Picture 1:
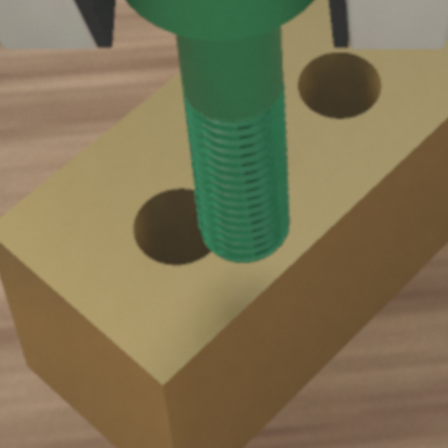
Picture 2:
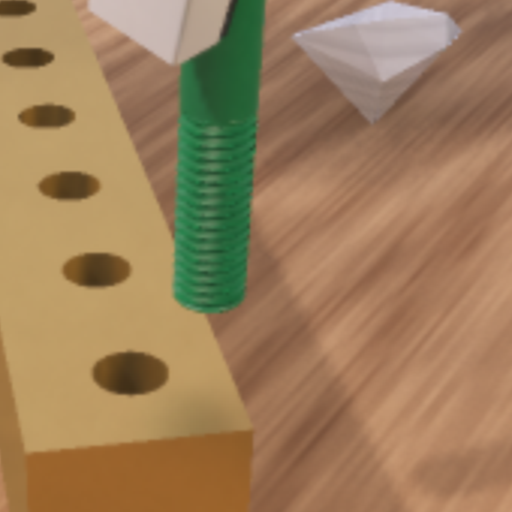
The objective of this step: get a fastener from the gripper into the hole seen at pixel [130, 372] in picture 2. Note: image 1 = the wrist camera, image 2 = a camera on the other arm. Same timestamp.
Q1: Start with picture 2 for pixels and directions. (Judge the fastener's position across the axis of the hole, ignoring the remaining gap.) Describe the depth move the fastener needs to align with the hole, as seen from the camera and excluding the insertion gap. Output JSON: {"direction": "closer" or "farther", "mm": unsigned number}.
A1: {"direction": "closer", "mm": 2.9}
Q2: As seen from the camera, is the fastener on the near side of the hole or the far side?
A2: far
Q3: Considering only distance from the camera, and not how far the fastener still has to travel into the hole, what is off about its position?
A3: It is too far from the camera
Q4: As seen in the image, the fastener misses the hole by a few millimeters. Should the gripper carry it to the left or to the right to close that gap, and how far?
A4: To the left, 10.2 mm
